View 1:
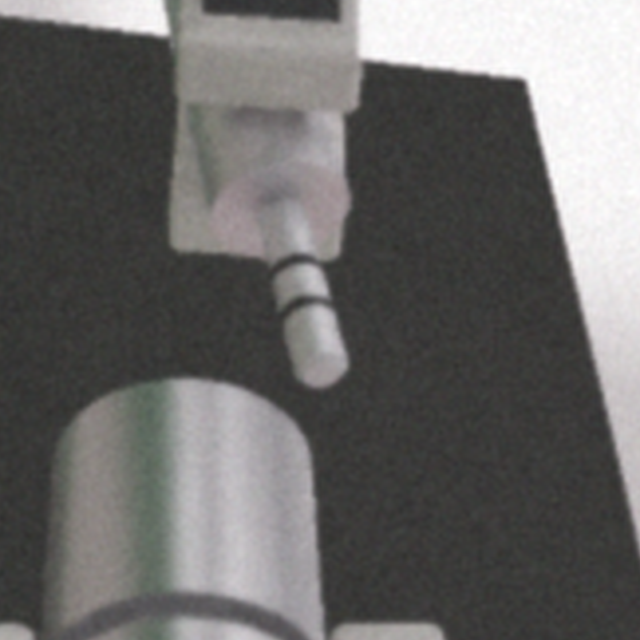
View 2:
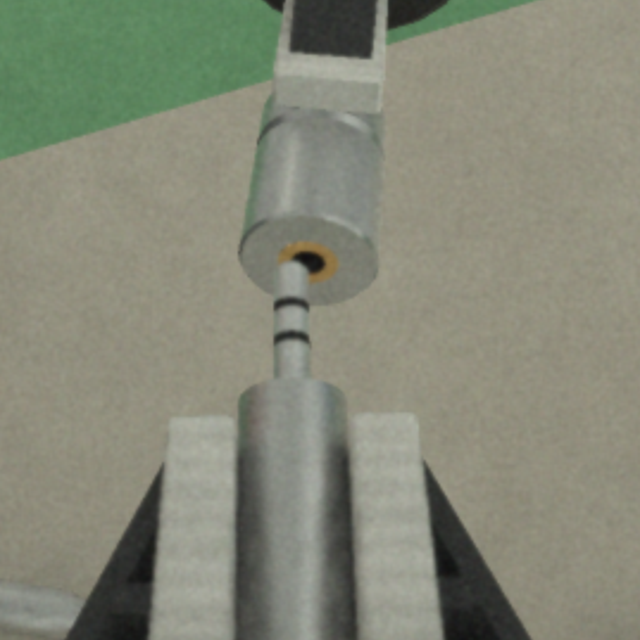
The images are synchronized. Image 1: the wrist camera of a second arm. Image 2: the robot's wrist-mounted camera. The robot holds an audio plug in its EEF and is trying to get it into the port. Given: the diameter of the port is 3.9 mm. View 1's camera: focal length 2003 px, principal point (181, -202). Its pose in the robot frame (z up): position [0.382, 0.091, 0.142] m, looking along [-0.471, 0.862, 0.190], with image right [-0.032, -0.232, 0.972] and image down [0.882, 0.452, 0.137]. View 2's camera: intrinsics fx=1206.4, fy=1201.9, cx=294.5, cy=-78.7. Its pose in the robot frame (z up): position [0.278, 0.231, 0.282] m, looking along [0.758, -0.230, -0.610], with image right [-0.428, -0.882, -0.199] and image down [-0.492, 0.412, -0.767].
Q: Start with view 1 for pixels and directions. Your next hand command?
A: Tilt the audio plug's back end 9° right and 7° away from the camera, pivoting on its tip. Shift the audio plug 9.1 mm left and 1.8 mm toward the camera. Then push it straight in.
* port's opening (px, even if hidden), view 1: (181, 465)
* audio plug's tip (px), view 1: (322, 375)
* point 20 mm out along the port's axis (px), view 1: (180, 235)
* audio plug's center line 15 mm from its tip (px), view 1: (277, 199)
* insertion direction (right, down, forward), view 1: [0.00, 0.52, -0.86]
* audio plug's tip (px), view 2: (290, 267)
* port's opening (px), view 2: (308, 262)
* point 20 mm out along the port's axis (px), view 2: (289, 424)
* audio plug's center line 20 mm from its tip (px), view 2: (293, 468)
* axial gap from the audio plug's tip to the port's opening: 8.5 mm
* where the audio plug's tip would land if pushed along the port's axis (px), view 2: (298, 204)
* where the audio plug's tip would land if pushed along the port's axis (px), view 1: (331, 480)
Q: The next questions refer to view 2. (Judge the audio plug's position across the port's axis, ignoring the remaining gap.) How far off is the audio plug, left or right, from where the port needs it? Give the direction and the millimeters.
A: 1.8 mm left
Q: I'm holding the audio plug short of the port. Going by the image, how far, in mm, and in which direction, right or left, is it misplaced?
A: 1.8 mm, left
